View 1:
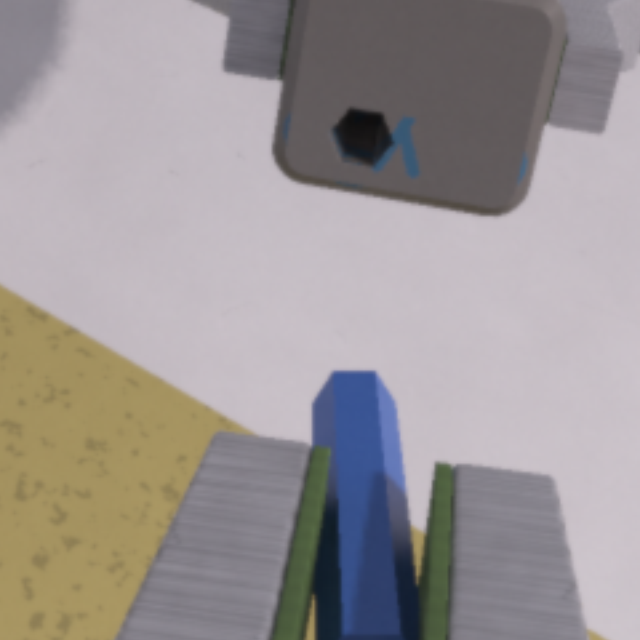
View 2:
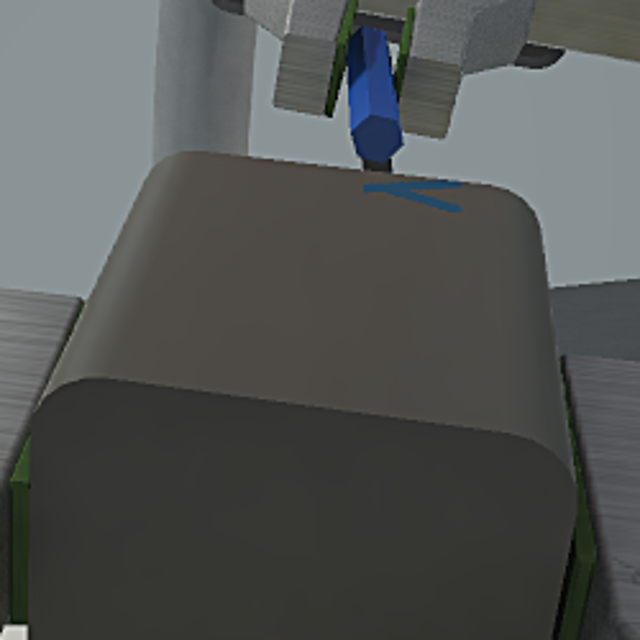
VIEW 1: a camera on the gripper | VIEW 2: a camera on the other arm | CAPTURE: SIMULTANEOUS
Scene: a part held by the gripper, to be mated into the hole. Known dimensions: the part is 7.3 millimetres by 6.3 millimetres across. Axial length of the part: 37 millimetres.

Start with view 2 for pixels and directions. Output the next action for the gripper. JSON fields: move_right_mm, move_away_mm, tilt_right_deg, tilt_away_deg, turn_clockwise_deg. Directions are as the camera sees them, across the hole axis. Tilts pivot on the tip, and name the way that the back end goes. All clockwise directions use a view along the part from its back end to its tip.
{"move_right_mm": 3.1, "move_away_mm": -3.0, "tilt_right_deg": 5, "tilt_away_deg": 0, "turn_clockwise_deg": 10}
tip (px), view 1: (354, 402)
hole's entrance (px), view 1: (361, 138)
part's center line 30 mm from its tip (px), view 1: (367, 608)
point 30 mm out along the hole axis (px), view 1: (348, 219)
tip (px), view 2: (377, 138)
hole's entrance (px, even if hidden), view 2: (382, 390)
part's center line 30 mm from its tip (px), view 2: (369, 62)
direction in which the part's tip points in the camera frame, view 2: [-0.07, 0.40, -0.91]
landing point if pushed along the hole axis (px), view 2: (345, 415)
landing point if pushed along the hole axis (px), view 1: (380, 165)
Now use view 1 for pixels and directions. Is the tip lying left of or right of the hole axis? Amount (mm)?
right, 2.9 mm
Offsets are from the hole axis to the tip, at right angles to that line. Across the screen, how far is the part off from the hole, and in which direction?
2.9 mm to the right
